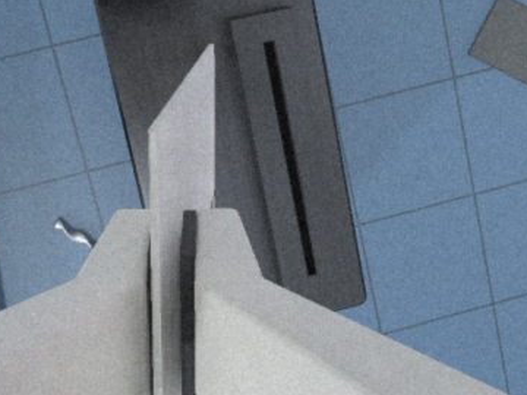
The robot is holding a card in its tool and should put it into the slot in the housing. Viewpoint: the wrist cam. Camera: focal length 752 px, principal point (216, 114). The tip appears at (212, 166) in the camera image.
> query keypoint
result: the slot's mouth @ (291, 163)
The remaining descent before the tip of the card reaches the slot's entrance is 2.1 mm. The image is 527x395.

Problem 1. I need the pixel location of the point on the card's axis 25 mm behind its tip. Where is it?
(203, 202)

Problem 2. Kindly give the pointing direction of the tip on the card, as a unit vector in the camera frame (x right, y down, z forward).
[0.06, -0.19, 0.98]

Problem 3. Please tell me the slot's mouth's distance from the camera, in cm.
17.0 cm

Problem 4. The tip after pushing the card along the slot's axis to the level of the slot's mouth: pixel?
(211, 164)

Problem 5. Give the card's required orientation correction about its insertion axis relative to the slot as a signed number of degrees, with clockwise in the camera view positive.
-11°

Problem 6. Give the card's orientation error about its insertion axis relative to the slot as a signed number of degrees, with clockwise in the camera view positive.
11°

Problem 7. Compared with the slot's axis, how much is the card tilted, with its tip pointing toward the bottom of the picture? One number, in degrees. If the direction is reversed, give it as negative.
-1

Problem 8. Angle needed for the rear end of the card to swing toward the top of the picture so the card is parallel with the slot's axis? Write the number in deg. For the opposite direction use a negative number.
1

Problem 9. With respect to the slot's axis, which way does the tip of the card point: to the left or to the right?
Right

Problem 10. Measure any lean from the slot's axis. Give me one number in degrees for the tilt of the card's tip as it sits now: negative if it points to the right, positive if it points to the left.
-10°

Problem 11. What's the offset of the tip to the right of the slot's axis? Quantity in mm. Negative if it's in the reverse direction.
-18.1
